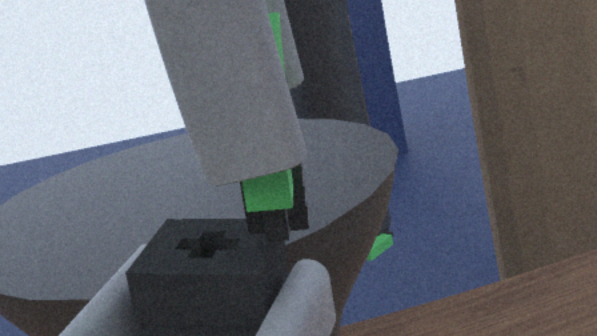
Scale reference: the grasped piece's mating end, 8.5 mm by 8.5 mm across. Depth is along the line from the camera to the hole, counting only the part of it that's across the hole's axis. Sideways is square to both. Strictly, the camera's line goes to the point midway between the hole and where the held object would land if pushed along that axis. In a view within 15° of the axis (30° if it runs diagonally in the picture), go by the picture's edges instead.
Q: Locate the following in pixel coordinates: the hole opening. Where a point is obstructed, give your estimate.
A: (207, 244)

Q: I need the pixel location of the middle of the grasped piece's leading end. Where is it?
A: (279, 227)

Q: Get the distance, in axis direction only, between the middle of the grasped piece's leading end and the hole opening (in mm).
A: 3 mm

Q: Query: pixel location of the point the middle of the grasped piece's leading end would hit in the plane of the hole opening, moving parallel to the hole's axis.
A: (282, 244)

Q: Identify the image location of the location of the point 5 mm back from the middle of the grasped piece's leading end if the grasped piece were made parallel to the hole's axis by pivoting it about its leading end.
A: (274, 193)

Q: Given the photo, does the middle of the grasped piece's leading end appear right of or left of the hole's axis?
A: right

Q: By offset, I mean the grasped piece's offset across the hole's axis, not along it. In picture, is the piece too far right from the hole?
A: Yes

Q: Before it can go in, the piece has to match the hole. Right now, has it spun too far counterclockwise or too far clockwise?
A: counterclockwise

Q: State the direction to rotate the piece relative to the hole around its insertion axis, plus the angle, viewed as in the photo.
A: clockwise, 7°

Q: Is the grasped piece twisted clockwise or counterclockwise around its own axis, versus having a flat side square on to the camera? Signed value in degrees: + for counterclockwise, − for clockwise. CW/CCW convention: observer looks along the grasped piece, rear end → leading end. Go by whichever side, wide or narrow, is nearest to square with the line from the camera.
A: -6

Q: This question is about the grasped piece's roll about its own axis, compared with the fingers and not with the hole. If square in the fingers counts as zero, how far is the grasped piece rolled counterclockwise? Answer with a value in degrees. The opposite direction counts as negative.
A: -1

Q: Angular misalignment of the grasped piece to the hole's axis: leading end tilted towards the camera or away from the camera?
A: away

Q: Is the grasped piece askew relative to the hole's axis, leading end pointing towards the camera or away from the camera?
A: away
